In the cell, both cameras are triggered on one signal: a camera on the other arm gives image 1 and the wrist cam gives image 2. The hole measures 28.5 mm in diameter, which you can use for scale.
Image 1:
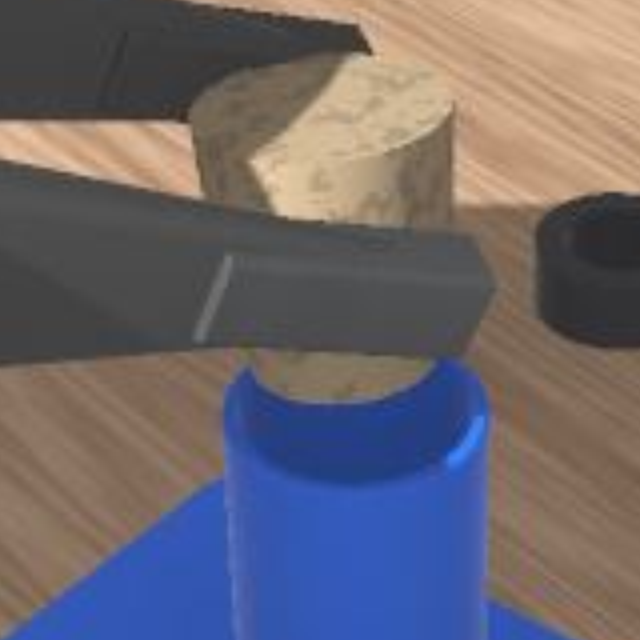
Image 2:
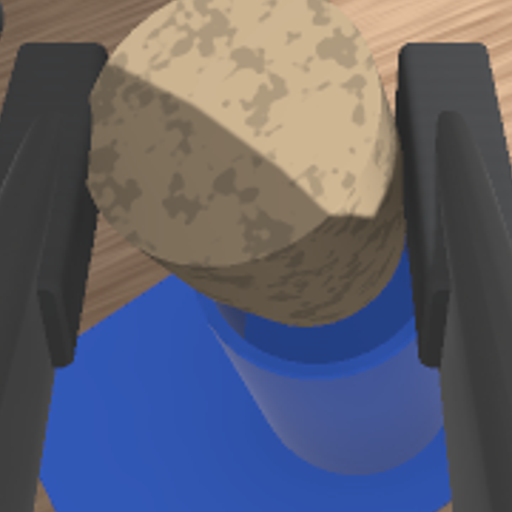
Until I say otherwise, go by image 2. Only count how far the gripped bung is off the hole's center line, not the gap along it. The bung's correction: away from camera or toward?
Away from the camera.
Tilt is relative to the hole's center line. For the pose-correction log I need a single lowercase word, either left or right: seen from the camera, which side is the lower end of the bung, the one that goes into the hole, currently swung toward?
right
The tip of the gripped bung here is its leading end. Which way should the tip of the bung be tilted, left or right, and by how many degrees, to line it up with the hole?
Left, 8 degrees
